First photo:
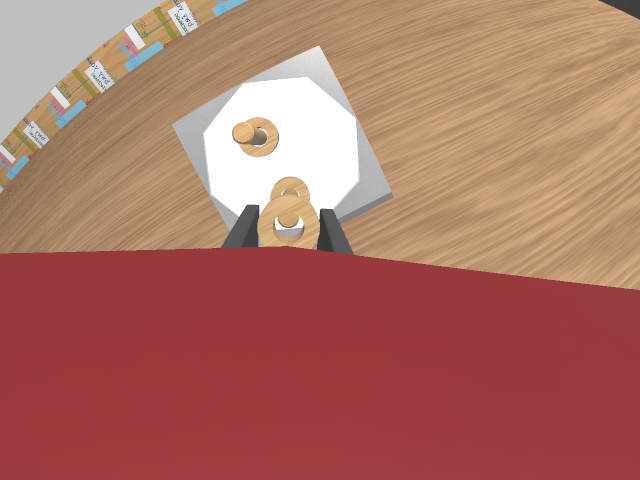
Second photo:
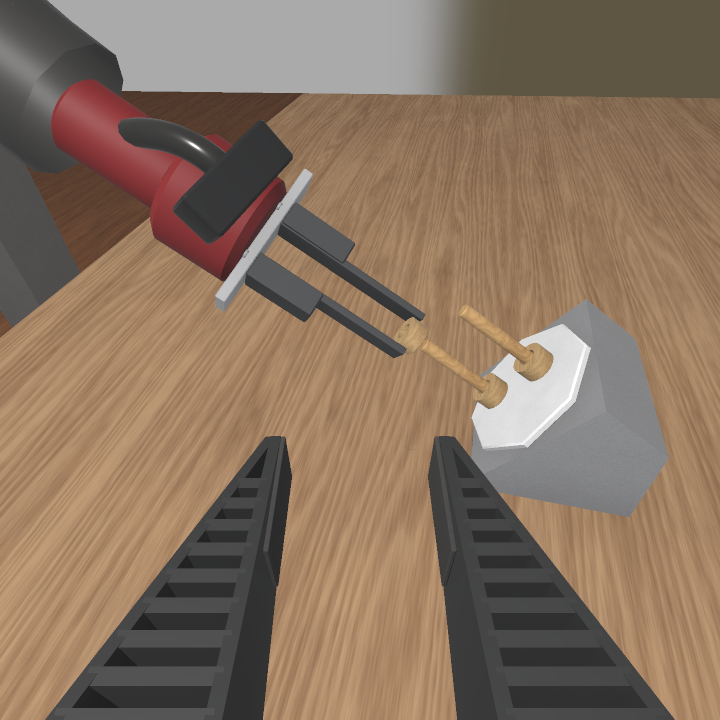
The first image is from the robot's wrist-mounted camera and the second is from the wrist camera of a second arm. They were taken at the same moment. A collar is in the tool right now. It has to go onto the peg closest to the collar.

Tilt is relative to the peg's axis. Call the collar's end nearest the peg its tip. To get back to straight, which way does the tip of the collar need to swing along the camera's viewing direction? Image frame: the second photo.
Toward the camera

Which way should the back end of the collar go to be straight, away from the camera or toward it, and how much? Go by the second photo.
Away from the camera, 3.0 degrees.

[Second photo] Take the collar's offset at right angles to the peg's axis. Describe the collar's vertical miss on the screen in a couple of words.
Too far down

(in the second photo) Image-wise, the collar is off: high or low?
Low

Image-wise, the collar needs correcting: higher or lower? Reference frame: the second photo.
Higher
